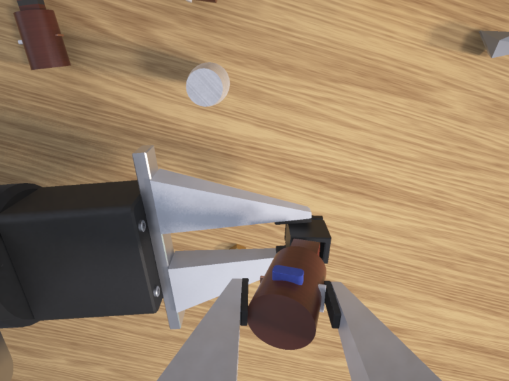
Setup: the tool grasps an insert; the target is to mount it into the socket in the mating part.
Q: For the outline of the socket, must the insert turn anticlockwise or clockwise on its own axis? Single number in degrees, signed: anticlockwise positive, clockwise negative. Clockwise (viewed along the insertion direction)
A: -3

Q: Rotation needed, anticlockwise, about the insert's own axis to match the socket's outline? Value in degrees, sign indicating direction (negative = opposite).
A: -3

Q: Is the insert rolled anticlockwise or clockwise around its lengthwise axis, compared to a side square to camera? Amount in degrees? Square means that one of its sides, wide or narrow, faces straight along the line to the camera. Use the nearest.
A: 14° anticlockwise

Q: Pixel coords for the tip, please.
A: (306, 246)

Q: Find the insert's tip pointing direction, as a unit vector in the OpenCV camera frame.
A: [0.31, -0.36, 0.88]

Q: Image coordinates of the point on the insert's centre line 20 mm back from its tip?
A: (297, 274)

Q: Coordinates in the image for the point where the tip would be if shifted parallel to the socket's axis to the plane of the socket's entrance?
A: (304, 240)

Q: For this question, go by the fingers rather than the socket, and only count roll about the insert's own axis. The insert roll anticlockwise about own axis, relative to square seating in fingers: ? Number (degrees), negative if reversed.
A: 3

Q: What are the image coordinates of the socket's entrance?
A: (309, 250)

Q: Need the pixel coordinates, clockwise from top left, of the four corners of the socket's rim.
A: (296, 242), (325, 243), (323, 259), (294, 258)

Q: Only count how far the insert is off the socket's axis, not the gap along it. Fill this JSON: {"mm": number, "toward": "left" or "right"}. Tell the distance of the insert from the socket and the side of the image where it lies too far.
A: {"mm": 0.8, "toward": "left"}

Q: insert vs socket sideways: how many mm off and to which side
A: 0.8 mm, left

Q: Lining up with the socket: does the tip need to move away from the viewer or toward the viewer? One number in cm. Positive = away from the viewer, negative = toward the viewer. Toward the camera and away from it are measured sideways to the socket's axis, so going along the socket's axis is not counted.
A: 0.56

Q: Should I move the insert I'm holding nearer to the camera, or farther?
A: I should move it farther.

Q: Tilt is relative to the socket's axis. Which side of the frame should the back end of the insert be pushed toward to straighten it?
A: Right

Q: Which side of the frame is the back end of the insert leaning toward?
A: Left

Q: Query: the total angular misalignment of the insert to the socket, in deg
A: 18
